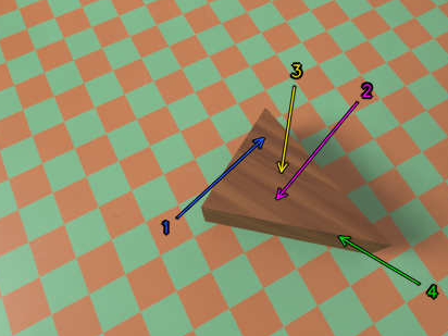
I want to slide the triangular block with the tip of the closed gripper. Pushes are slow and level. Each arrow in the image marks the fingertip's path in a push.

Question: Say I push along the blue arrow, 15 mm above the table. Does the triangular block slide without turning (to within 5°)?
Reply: No.
